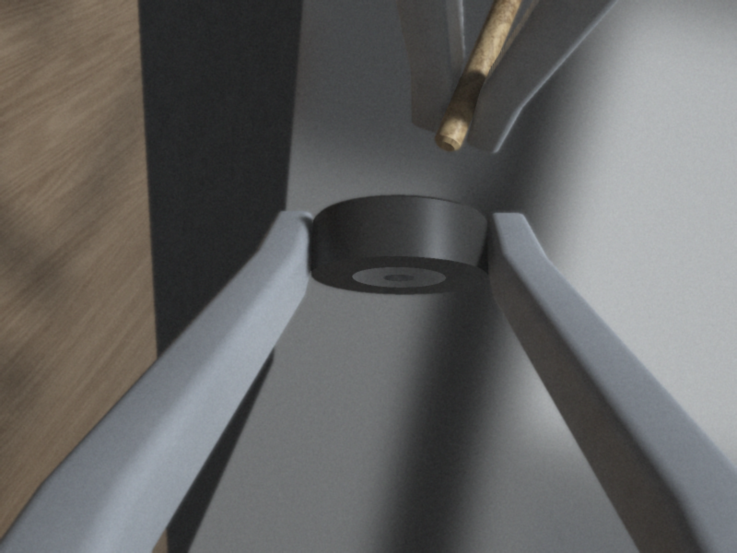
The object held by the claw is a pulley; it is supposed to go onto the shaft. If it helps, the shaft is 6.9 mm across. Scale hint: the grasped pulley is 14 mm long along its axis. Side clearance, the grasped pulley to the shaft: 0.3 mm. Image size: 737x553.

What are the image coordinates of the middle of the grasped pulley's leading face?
(399, 222)
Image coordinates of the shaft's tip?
(445, 146)
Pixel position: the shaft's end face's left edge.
(436, 142)
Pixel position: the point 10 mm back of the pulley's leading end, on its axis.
(399, 262)
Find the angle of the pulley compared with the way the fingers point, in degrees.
45 degrees
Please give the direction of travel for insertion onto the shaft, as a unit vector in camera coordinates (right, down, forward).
[0.39, -0.89, 0.23]
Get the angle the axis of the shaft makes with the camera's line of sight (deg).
65 degrees
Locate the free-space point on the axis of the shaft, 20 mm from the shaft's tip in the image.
(416, 216)
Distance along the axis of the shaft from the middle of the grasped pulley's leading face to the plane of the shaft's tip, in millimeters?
24 mm
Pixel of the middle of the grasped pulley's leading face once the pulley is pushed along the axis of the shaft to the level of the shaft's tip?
(435, 138)
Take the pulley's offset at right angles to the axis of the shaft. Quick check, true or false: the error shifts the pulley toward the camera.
True
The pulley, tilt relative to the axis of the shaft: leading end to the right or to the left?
left
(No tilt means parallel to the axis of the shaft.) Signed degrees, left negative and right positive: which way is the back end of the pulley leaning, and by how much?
+22°
